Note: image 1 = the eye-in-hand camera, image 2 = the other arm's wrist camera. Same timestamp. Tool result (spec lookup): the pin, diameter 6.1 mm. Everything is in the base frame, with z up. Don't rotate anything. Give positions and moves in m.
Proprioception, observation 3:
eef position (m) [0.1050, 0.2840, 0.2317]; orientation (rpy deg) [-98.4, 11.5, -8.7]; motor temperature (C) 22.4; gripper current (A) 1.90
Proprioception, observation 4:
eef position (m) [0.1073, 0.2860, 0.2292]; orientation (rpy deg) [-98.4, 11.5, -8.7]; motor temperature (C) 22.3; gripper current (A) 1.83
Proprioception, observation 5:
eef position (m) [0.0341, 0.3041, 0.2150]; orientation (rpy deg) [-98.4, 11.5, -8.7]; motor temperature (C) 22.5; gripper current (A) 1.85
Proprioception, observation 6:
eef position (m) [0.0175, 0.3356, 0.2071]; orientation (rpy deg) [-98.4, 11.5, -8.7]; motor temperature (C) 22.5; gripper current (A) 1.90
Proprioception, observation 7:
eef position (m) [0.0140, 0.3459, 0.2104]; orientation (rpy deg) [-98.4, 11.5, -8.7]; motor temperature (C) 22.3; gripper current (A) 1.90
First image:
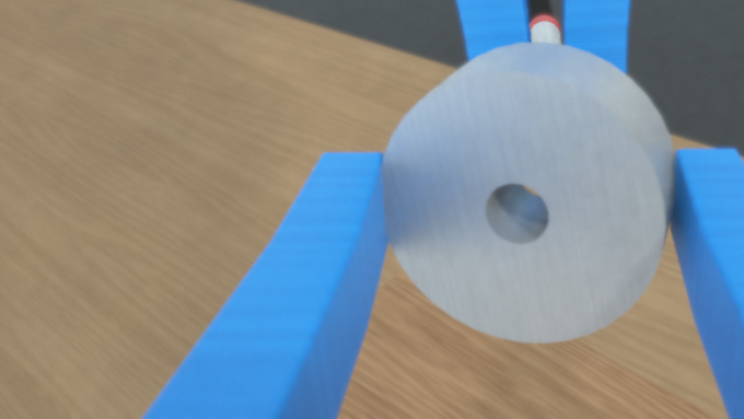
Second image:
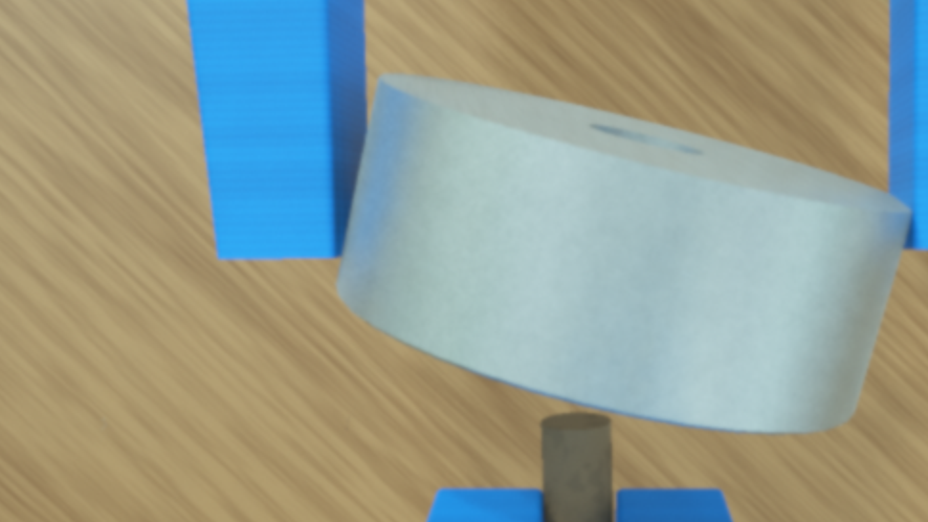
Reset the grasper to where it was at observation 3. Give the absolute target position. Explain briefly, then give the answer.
Now at [0.0140, 0.3459, 0.2104]
Move by [0.0910, -0.0619, 0.0213]
x: 0.0140 + 0.0910 = 0.1050
y: 0.3459 - 0.0619 = 0.2840
z: 0.2104 + 0.0213 = 0.2317
So: [0.1050, 0.2840, 0.2317]
